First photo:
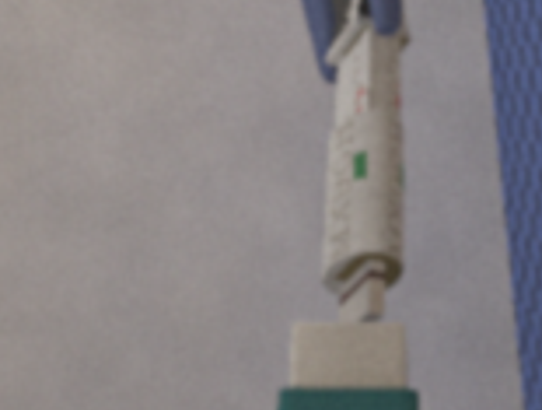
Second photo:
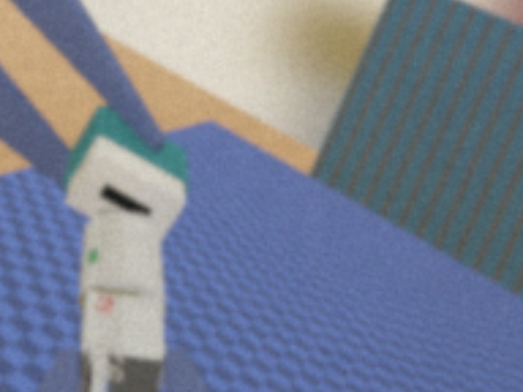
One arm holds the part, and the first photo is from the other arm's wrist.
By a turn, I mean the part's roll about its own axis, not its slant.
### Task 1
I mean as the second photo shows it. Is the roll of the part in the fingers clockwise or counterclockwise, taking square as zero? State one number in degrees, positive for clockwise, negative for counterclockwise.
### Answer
8
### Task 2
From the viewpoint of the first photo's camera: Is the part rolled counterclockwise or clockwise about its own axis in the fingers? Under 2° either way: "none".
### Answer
Counterclockwise
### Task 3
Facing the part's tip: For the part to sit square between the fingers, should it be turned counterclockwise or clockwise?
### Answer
Clockwise
